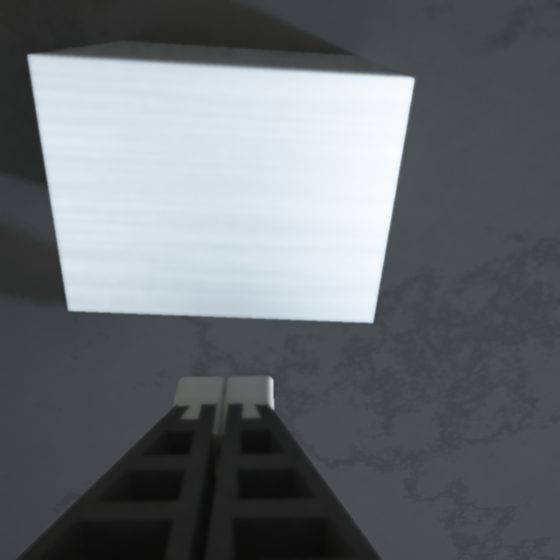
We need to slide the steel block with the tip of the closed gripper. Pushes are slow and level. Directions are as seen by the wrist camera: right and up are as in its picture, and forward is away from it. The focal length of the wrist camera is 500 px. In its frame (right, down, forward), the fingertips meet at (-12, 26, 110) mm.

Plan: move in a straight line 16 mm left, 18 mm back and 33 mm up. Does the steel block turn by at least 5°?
Yes
